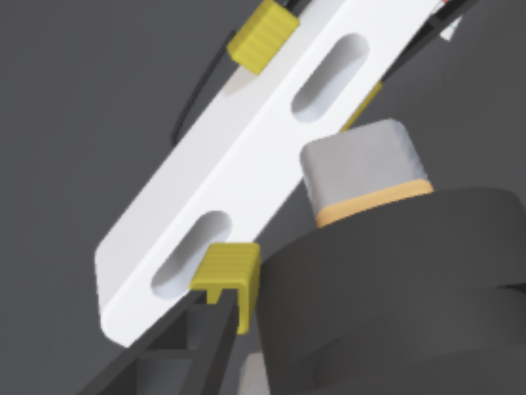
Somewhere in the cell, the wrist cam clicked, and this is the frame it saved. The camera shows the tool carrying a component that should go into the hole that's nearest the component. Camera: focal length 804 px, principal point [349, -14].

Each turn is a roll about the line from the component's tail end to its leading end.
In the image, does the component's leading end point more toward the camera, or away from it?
Away
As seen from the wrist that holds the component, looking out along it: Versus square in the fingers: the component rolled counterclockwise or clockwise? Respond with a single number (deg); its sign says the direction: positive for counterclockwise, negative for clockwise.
8
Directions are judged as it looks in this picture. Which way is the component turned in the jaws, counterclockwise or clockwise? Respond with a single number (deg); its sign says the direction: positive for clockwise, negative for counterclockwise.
-8
